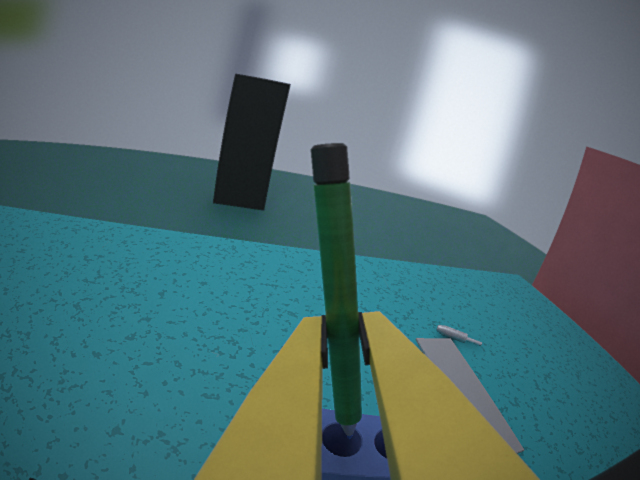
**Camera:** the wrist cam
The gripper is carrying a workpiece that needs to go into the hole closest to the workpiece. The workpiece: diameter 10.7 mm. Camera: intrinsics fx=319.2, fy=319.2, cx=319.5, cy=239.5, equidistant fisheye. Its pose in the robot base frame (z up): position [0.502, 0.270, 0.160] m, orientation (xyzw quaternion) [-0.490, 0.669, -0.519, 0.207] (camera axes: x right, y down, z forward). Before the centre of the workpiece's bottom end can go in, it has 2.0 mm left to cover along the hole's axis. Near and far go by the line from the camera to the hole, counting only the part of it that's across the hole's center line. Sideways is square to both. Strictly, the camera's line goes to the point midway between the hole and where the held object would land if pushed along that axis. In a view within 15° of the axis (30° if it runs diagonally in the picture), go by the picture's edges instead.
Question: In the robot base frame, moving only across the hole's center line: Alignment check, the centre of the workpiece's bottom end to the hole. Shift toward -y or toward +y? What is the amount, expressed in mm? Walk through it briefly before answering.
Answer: Move to the right ≈ -2.6 mm, along [-0.81, -0.59, 0.00]
Move further from the camera ≈ -0.7 mm, along [0.59, -0.81, 0.00]
y: -2.6 × -0.59 + -0.7 × -0.81 = 2.1 mm
So: 2.1 mm +y
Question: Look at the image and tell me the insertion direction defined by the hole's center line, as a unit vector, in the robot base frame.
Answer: [0.00, 0.00, -1.00]
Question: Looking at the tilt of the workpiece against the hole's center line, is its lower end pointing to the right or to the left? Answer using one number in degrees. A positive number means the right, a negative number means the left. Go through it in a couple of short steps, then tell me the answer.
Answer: Lower end at [349, 438]
50 mm back along its center line: [343, 343]
If it were straight, that would be at [393, 358]
The difference has a component of 52.0 px to the left
At about 2.96 px/mm, that's 52.0 / 2.96 = 17.6 mm
Its rear end leans asin(17.6 / 50) = 21° that way, so its lower end points to the right
So: 21
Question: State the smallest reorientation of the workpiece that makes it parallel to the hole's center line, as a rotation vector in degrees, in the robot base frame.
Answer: [12, -17, 0]
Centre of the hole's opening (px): [342, 439]
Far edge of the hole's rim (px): [350, 425]
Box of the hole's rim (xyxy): [322, 422, 362, 456]
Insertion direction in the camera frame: [-0.23, 0.90, 0.38]
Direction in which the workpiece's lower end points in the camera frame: [0.09, 0.97, 0.23]
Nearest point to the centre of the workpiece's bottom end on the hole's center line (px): [343, 436]
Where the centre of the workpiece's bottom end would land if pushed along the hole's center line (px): [348, 440]
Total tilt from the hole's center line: 21 degrees
